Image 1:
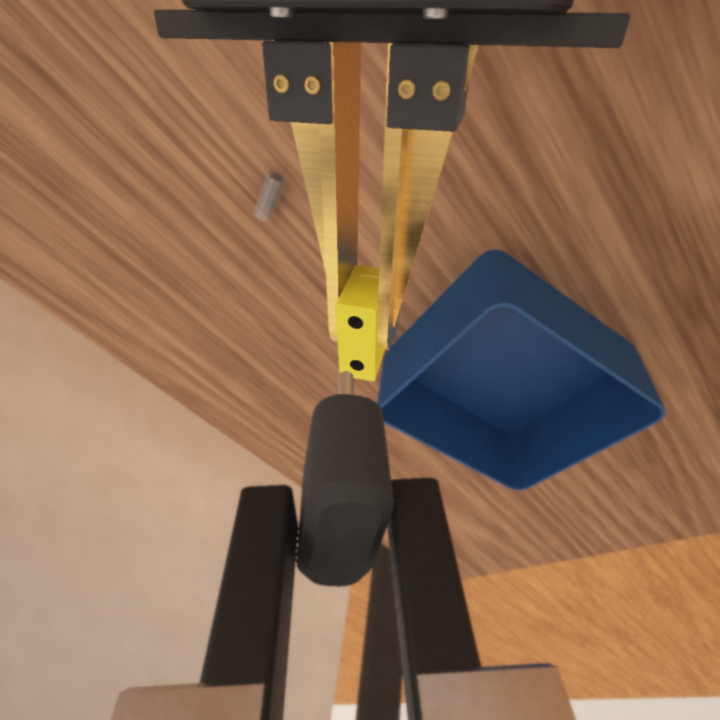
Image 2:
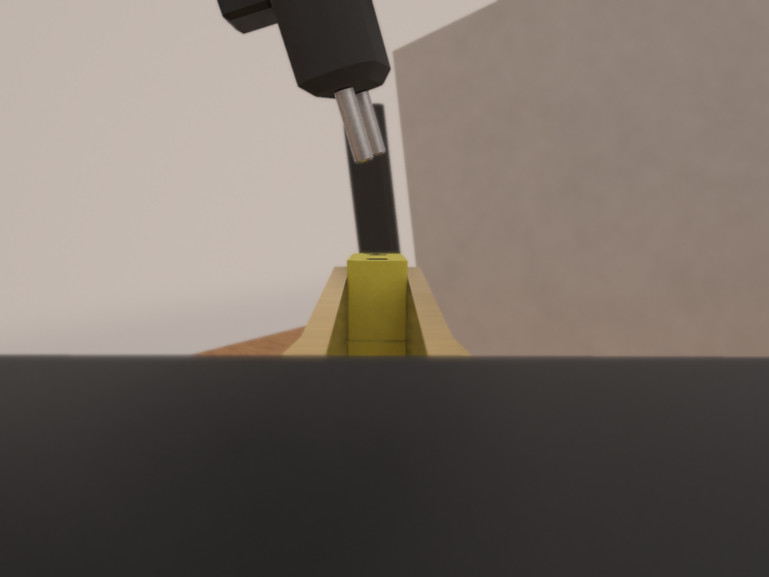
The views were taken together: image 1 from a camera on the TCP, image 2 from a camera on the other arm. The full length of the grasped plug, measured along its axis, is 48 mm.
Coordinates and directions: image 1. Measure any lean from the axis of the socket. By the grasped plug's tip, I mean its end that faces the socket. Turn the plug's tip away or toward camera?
toward
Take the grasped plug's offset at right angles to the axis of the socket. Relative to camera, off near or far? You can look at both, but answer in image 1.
Far
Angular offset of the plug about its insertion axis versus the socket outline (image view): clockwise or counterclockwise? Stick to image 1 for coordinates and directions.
clockwise
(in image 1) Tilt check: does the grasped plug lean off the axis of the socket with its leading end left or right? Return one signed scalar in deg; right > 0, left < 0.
-13.7
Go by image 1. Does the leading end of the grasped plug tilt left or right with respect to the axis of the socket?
left
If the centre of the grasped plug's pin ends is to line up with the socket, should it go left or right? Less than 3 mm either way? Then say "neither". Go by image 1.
neither
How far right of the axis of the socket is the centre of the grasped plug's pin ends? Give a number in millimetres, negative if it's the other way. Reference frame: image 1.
2
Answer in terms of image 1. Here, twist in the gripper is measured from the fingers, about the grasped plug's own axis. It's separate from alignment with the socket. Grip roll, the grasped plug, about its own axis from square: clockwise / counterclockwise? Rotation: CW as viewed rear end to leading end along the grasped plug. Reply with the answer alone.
clockwise
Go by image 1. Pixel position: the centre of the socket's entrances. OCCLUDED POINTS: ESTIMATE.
x=356, y=344
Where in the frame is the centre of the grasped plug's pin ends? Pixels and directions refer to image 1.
x=340, y=401
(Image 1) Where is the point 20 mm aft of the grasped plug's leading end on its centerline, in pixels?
x=341, y=450
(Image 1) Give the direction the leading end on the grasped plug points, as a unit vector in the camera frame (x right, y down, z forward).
[-0.04, -0.57, 0.82]
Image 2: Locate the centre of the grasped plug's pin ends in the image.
x=371, y=157
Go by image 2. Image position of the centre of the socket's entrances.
x=377, y=256
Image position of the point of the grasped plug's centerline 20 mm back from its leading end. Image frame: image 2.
x=346, y=72
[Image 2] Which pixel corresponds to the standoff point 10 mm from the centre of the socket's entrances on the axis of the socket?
x=377, y=214
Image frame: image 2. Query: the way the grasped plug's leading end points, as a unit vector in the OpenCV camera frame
[0.29, 0.92, 0.26]
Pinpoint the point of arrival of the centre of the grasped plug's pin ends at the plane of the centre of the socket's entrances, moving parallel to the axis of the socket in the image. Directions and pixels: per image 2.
x=371, y=256
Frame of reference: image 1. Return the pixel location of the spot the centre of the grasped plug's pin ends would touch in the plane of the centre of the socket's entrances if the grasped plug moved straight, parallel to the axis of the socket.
x=360, y=349
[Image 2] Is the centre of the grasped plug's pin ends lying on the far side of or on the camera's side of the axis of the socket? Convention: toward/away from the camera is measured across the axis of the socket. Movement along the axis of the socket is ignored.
far side
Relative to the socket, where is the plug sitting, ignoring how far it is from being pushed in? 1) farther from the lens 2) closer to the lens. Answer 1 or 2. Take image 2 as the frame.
1
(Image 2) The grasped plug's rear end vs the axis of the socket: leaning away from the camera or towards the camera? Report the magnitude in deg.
8.9° towards
